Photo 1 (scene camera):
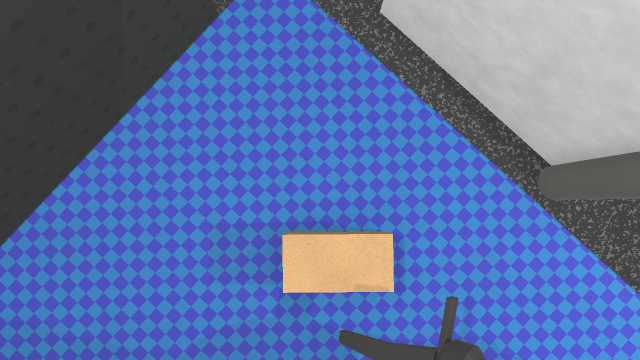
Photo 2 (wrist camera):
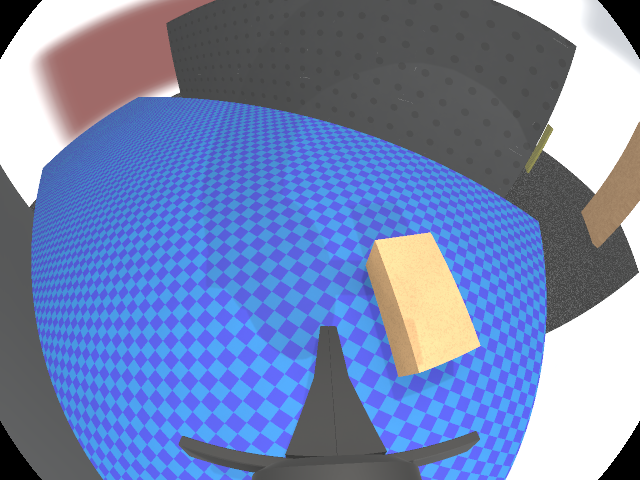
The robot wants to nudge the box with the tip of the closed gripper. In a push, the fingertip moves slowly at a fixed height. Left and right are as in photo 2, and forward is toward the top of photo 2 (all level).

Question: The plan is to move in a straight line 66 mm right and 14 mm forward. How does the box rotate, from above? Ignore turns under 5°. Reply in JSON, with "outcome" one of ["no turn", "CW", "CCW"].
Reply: {"outcome": "no turn"}

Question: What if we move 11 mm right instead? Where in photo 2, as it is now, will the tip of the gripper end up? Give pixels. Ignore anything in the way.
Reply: (343, 327)
